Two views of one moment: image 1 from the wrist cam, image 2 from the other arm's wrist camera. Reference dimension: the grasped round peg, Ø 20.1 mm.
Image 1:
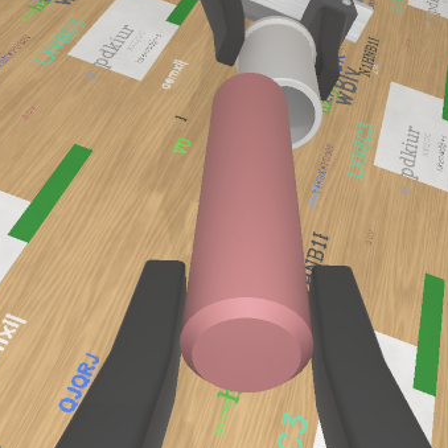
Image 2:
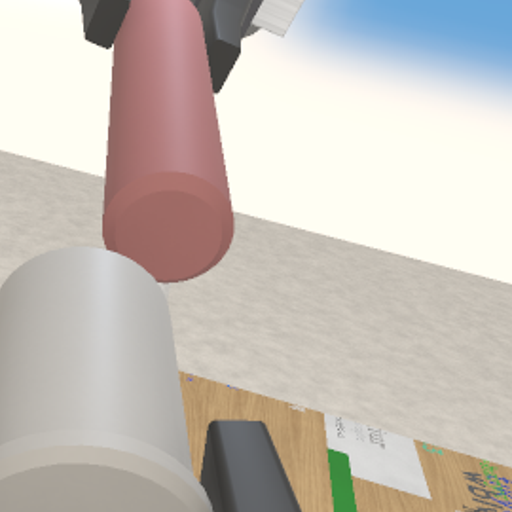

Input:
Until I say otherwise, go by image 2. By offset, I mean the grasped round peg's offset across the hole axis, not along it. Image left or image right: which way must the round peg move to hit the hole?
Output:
Image left

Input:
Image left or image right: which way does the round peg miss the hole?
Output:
Image right
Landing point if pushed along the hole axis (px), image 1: x=249, y=81
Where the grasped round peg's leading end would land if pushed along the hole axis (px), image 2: x=175, y=281
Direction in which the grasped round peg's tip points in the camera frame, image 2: [-0.07, 0.61, -0.79]

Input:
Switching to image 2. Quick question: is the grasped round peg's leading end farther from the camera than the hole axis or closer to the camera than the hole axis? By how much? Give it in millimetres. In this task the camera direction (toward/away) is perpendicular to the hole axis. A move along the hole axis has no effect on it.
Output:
Closer, 5.9 mm

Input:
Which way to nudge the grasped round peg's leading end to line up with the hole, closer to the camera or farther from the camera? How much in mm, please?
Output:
Farther, 5.9 mm
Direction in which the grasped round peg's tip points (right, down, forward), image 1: [0.02, -0.55, 0.84]

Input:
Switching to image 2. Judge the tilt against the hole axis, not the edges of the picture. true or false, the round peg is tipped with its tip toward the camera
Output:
false

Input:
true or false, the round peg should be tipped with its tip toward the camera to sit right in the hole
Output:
true
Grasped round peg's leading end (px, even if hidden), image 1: x=249, y=104
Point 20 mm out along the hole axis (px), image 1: x=282, y=155
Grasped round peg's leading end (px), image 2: x=168, y=237
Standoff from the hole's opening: 13.1 mm
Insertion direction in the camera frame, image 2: [-0.03, 0.55, -0.84]
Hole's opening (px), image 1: x=279, y=117

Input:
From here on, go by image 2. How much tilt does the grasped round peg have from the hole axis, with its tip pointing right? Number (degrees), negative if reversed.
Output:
-3.0
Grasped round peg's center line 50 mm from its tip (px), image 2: x=161, y=98
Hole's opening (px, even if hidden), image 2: x=80, y=323
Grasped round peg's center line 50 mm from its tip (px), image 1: x=248, y=211
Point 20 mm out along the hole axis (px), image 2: x=81, y=255

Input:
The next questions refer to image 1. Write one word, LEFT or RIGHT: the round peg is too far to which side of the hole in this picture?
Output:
LEFT

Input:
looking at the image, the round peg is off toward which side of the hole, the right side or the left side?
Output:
the left side
